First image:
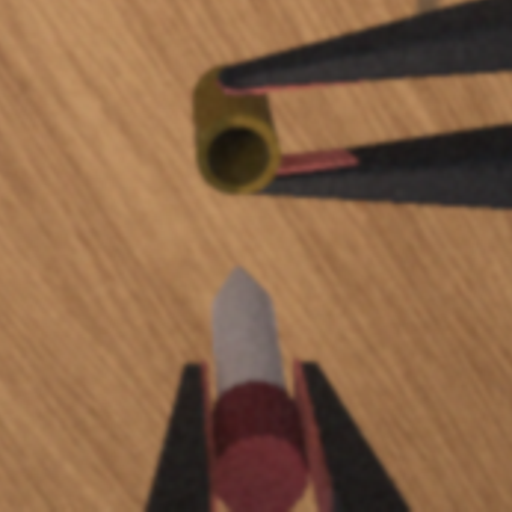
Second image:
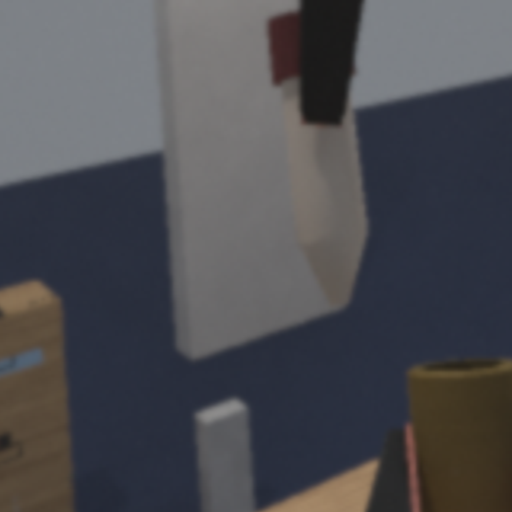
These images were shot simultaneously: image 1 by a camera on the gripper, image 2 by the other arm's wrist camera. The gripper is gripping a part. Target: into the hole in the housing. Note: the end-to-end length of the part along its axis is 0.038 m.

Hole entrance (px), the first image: (238, 156)
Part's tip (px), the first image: (238, 272)
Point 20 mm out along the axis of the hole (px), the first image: (248, 221)
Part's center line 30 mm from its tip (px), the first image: (255, 422)
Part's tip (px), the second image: (339, 304)
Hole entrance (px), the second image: (462, 365)
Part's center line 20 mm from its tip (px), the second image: (322, 148)
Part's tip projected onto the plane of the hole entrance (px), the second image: (343, 375)
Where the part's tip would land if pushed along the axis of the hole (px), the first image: (234, 243)
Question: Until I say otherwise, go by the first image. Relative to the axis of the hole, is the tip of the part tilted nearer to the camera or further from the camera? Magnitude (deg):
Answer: Nearer, 3°
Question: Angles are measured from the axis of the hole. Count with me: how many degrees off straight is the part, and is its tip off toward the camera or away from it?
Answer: 3 degrees, toward the camera.
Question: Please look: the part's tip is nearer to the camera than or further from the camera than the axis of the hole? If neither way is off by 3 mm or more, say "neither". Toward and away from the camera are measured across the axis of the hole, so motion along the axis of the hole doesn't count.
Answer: Further
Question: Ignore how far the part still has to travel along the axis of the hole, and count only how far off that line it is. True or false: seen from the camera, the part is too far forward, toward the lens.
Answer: False
